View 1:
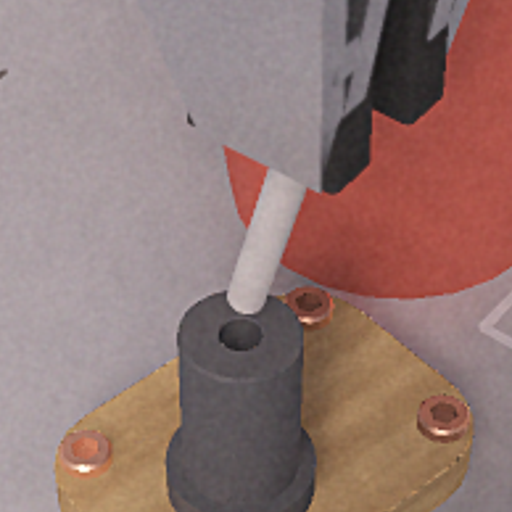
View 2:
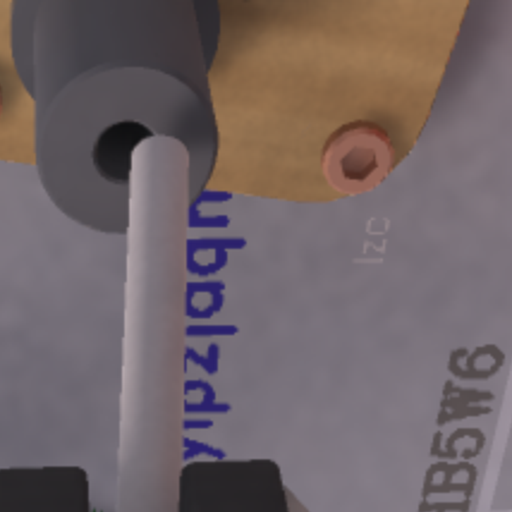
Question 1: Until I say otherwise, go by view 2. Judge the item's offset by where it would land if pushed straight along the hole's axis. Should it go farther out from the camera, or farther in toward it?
Farther out from the camera, 0.8 mm.
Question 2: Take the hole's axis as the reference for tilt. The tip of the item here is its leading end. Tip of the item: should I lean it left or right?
Left.
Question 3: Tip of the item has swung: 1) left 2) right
2
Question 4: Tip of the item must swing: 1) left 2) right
1
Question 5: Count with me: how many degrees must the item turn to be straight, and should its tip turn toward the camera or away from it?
15 degrees, away from the camera.
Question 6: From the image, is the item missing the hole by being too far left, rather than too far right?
No
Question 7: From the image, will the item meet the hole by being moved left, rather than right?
Yes
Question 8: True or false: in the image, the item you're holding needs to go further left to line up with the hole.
True
